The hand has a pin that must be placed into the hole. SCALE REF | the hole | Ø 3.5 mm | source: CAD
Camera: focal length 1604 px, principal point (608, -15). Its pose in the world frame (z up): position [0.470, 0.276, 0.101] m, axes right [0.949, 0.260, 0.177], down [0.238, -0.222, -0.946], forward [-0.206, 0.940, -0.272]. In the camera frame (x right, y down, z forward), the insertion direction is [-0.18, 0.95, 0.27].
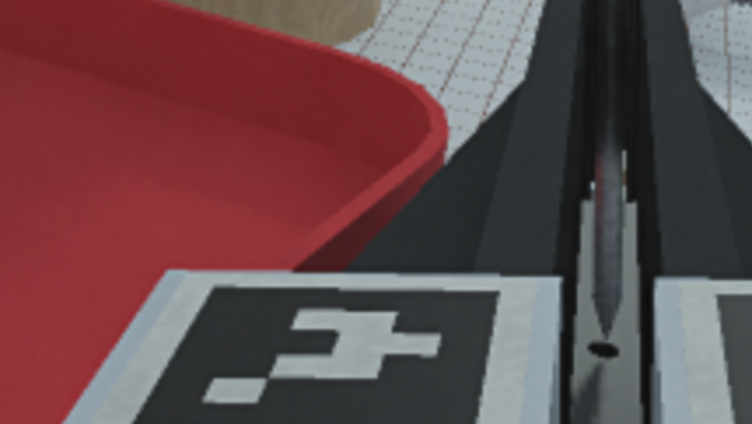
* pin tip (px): (606, 338)
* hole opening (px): (603, 349)
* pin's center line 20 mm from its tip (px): (609, 158)
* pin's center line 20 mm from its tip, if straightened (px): (641, 161)
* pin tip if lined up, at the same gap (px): (605, 338)
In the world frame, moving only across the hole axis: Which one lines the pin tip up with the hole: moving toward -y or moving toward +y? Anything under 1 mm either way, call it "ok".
ok
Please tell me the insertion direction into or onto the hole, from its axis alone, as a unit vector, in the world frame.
[0.00, 0.00, -1.00]
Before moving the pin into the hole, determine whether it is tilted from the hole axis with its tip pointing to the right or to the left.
right
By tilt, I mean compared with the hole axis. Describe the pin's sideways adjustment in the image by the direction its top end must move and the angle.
Right, 9°
